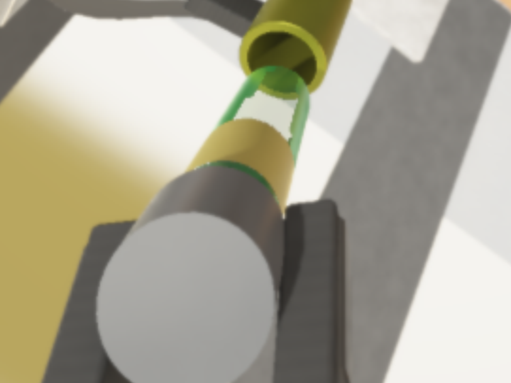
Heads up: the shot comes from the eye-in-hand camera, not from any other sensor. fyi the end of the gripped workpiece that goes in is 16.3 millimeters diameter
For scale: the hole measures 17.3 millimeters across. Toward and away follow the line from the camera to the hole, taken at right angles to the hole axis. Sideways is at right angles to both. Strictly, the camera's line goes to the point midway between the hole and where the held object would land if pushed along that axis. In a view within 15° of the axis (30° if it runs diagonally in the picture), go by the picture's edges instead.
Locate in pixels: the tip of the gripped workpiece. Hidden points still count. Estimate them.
[273, 102]
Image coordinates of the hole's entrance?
[281, 62]
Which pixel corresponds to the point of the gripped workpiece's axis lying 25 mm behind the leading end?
[254, 145]
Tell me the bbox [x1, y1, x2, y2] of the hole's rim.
[247, 30, 316, 92]
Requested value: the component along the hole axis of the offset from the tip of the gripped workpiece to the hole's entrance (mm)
13.1
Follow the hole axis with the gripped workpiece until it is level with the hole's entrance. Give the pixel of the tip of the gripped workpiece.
[290, 65]
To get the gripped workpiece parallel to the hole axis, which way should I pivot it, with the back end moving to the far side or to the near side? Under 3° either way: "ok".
far side
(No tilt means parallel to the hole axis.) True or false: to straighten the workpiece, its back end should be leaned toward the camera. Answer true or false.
false
